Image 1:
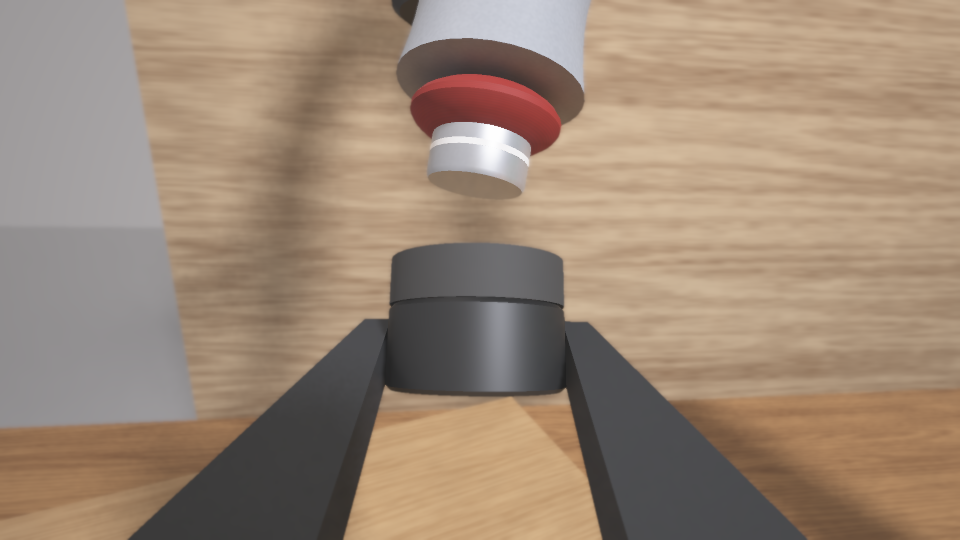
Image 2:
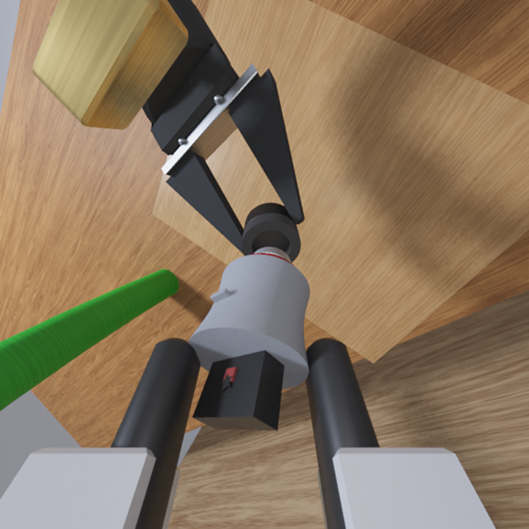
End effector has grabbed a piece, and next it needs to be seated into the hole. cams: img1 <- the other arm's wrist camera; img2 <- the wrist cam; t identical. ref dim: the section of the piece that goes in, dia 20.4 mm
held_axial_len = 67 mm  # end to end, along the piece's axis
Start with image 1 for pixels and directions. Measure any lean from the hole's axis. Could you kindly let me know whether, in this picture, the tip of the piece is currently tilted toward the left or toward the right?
The tip is tilted toward the left.
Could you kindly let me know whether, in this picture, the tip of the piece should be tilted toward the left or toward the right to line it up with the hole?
The tip should be tilted toward the right.
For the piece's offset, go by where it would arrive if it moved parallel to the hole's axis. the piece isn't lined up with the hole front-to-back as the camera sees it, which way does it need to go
back, away from the camera
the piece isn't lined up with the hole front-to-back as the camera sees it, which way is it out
forward, toward the camera
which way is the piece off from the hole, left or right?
left
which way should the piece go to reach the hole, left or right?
right
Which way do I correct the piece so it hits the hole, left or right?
right
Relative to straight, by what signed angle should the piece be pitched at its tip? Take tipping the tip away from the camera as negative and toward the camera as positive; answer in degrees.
+7°
